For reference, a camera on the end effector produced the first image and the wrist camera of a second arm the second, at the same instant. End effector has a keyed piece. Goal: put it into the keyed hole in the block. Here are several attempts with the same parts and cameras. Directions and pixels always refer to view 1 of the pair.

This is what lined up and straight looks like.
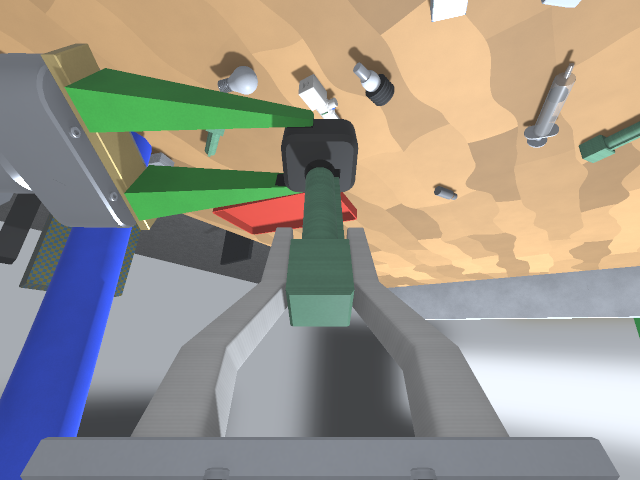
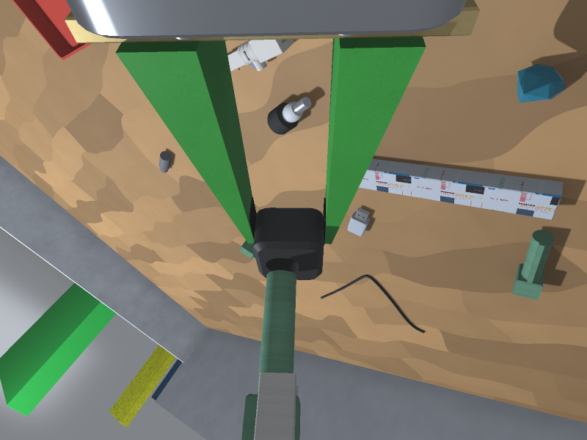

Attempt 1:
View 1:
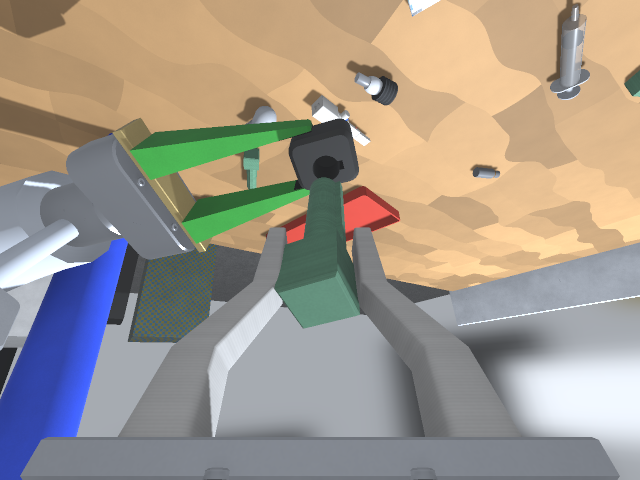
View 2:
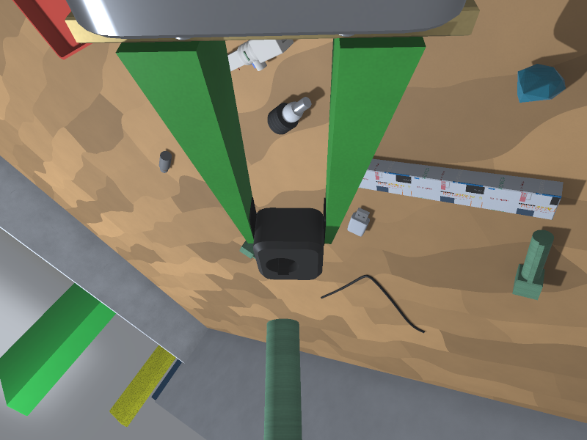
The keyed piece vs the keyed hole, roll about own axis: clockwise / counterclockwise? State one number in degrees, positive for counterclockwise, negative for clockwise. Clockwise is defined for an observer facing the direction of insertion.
7
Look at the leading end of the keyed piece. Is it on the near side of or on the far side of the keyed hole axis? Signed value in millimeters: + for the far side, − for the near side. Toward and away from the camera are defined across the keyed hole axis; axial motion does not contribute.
-1.5
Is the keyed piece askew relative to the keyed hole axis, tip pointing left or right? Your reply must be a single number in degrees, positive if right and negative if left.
1
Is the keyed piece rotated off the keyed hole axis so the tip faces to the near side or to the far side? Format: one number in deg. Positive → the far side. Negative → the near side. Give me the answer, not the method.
3
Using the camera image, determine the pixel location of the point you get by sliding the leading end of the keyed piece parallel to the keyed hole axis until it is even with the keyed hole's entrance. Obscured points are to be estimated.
[324, 166]
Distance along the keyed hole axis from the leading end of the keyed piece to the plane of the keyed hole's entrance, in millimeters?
26.9 mm

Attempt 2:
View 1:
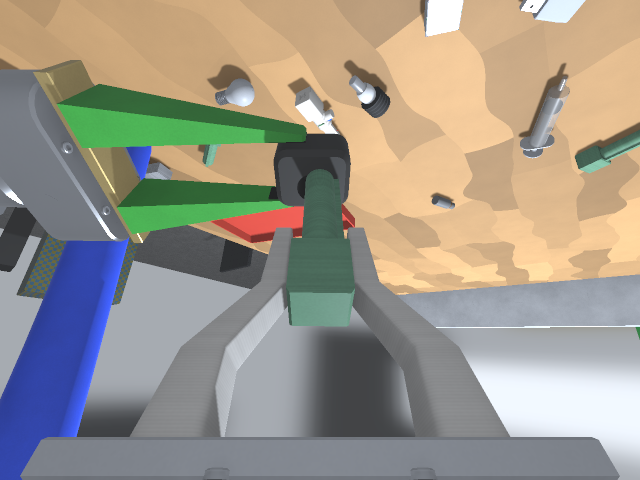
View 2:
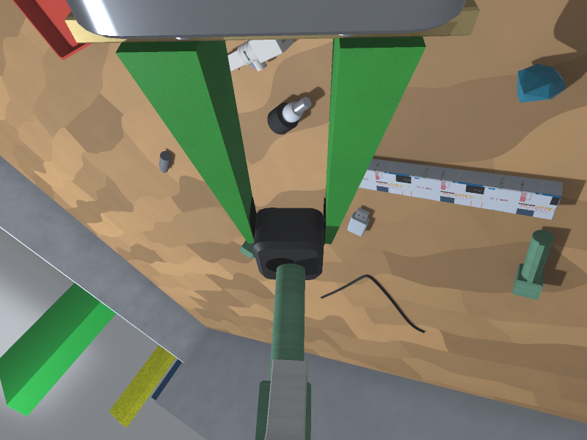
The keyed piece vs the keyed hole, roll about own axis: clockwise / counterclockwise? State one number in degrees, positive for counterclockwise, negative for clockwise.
-1
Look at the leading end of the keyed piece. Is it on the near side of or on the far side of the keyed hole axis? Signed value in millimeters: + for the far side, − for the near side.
-4.0
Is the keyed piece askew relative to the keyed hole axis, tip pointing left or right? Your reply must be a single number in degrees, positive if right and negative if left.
0
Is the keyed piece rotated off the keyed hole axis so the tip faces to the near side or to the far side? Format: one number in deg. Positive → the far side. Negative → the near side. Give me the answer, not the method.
0
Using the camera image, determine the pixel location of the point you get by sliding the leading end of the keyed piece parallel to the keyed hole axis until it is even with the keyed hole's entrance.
[319, 181]
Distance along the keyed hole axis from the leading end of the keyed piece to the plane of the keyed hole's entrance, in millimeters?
0.5 mm

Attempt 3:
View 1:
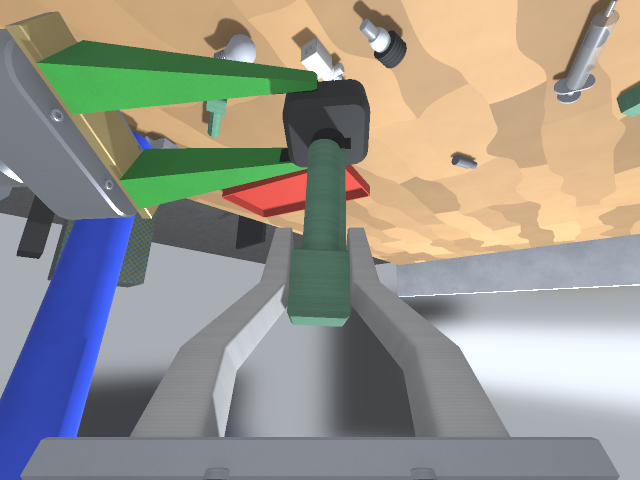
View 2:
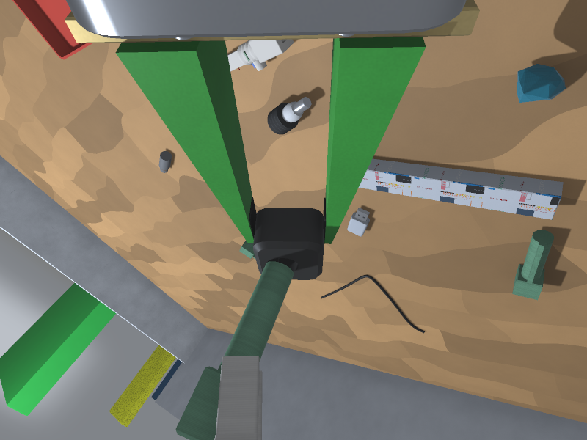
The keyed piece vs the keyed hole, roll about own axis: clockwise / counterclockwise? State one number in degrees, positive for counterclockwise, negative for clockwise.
-6
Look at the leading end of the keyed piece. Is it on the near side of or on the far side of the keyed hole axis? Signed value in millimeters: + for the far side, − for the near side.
0.9
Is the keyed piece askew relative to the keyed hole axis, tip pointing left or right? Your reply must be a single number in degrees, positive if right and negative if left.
3
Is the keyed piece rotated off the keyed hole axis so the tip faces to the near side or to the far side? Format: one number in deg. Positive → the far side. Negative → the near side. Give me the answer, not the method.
-18
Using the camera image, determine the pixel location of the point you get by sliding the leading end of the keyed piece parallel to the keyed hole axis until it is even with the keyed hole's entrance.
[324, 146]
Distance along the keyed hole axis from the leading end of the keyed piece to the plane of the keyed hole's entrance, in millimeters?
2.9 mm

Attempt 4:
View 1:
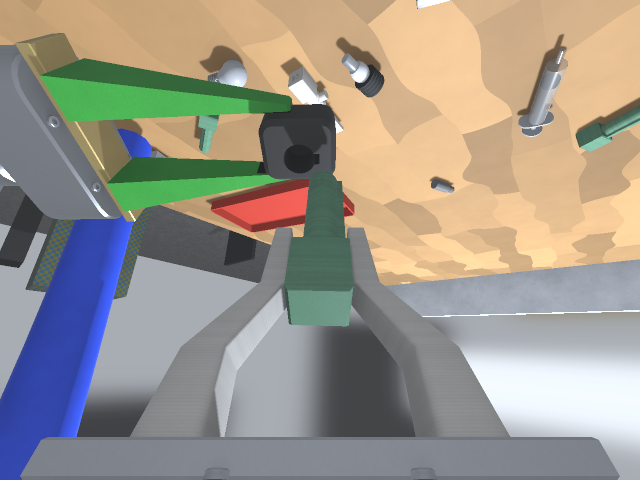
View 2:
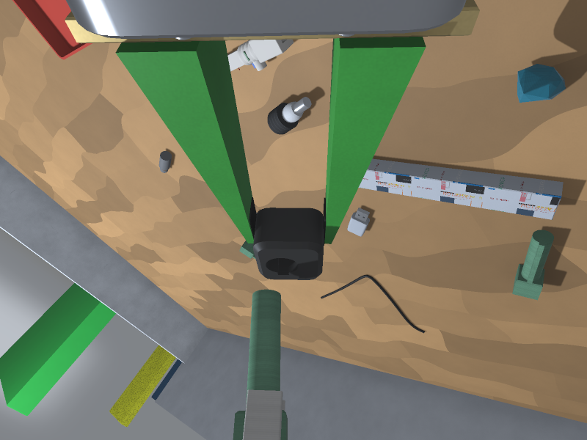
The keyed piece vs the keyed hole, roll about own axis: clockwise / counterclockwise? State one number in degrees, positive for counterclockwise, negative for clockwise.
-1
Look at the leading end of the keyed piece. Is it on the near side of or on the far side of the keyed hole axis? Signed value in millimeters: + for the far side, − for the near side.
6.6
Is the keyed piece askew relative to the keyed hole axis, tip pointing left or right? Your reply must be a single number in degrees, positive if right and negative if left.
2
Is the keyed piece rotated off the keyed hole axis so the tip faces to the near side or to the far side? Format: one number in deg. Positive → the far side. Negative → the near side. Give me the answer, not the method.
3
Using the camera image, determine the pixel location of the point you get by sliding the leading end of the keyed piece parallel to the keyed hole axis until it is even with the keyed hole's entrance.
[323, 172]
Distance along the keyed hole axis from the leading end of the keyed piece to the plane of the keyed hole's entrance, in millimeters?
9.9 mm
